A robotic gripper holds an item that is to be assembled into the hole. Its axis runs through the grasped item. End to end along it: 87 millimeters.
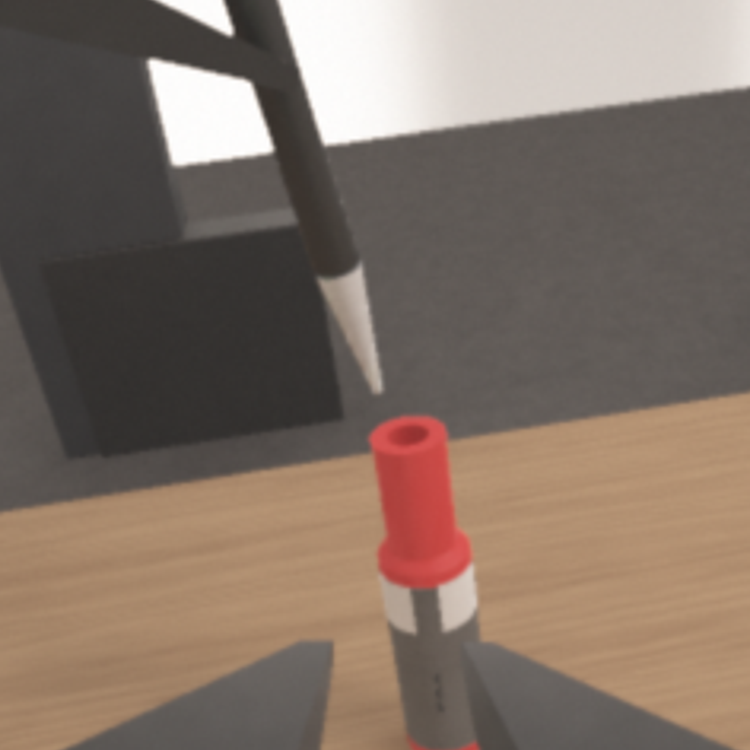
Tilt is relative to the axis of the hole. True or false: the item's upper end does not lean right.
true
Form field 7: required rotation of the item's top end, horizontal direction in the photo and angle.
Right, 8°
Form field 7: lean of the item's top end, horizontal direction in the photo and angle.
Left, 8°
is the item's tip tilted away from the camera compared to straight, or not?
yes
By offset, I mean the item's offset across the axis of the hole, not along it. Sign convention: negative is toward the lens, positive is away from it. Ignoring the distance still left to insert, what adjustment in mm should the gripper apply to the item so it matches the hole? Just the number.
8.5
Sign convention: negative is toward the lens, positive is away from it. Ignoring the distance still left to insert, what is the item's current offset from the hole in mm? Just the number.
-8.5
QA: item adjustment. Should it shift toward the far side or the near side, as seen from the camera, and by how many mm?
Far side, 8.5 mm
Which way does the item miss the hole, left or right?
left
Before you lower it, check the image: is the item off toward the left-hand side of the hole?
Yes
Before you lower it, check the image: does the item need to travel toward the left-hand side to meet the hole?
No
